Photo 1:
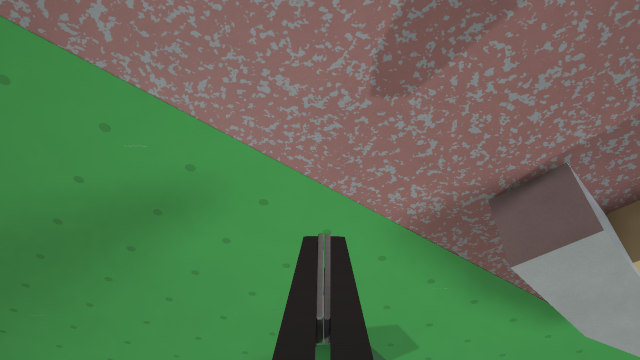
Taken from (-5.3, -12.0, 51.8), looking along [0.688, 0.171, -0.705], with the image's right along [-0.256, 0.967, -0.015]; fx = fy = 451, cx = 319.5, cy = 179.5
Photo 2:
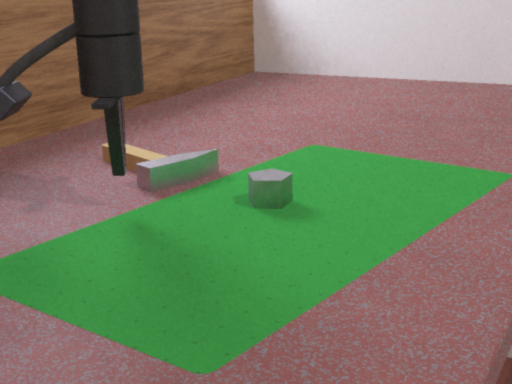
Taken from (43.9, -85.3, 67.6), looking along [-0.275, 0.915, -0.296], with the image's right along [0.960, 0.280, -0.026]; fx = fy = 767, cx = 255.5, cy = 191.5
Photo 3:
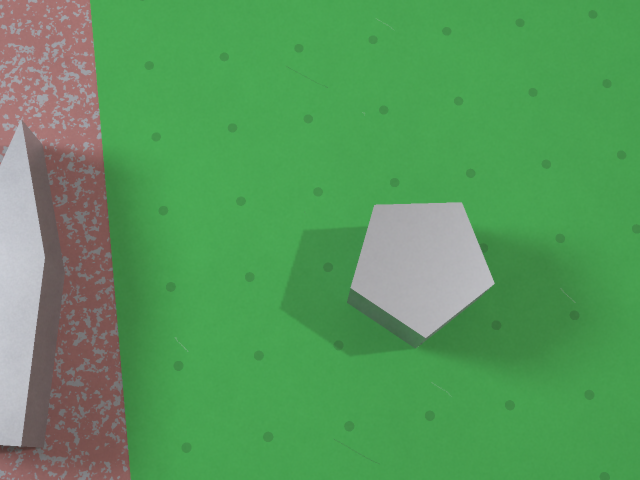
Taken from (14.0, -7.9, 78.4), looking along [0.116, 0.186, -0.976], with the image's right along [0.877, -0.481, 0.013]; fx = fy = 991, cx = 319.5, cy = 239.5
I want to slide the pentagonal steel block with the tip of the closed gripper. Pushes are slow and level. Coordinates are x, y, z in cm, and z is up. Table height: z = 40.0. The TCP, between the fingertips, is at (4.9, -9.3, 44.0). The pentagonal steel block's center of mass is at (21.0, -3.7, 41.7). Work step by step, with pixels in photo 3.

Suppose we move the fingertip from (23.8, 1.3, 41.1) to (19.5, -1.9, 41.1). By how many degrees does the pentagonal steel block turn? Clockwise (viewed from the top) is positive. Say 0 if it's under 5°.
Center of mass: (416, 271)
Path: (412, 133) to (357, 253)
Looking along the push, its line passes 2.3 cm right of the center of mass.
Pushing on the right turns it counterclockwise.
Answer: -40
